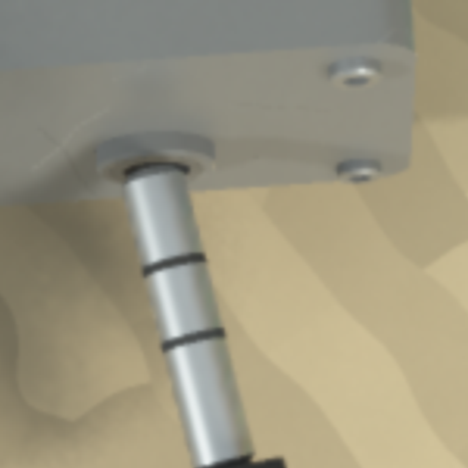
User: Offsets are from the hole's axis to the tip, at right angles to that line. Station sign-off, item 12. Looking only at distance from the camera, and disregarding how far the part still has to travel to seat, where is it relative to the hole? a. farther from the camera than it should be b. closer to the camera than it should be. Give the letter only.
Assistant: b

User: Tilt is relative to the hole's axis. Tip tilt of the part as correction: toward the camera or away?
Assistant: As correction, the tip should be tilted 5.1° away from the camera.

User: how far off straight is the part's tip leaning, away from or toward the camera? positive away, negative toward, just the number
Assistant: -5.1°

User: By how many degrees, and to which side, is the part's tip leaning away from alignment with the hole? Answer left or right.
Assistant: 10.6 degrees, left

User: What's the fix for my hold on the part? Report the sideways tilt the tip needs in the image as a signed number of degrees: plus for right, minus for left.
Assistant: 10.6°

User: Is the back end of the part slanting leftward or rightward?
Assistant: It slants rightward.

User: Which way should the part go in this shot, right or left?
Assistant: It should go right.
